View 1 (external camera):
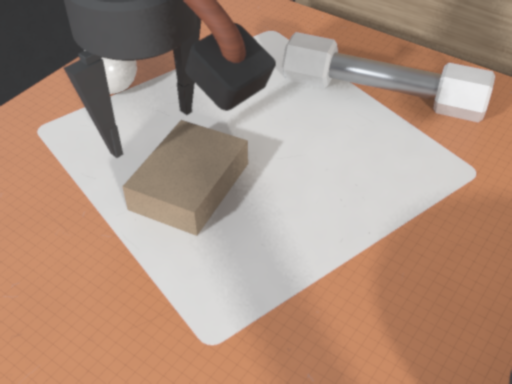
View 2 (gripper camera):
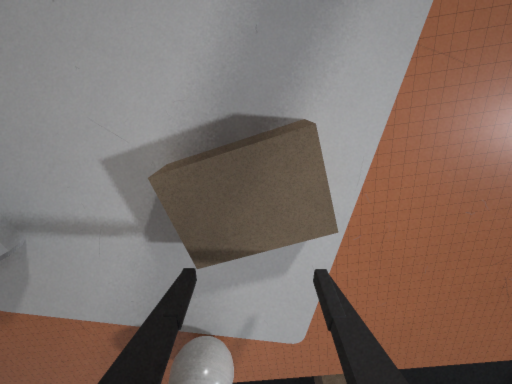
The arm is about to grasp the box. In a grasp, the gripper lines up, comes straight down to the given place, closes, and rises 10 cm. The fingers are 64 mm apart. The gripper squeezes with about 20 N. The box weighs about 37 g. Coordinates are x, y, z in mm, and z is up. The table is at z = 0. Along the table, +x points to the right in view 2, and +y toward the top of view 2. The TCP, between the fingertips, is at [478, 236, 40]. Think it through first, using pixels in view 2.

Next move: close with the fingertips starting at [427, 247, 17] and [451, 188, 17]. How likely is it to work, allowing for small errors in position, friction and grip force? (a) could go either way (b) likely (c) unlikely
Open fingertips: [172, 234] and [218, 302]
Their height above the table: 17 mm
Way in: clear.
Between the pads: nothing. They close 4 mm to the side of it.
Answer: c
